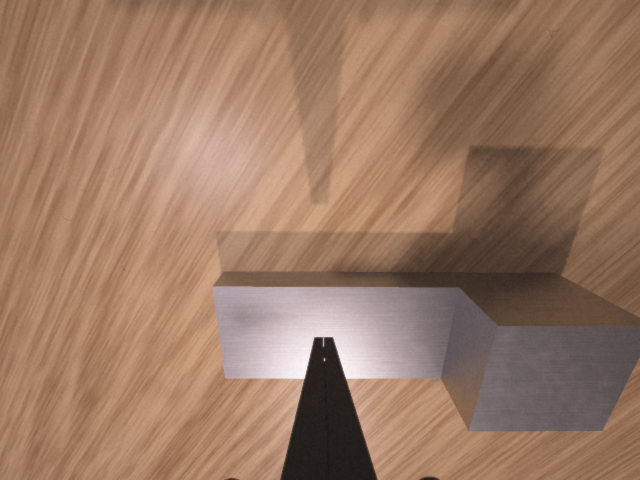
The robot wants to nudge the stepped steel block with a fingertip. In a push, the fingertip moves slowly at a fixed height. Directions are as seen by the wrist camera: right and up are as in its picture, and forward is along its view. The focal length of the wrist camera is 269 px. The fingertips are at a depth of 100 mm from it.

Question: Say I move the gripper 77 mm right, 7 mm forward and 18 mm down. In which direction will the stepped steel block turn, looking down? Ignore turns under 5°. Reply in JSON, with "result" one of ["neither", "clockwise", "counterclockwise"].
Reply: {"result": "neither"}

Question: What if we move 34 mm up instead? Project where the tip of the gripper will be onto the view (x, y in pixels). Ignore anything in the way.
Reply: [323, 249]

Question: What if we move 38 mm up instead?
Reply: [323, 237]
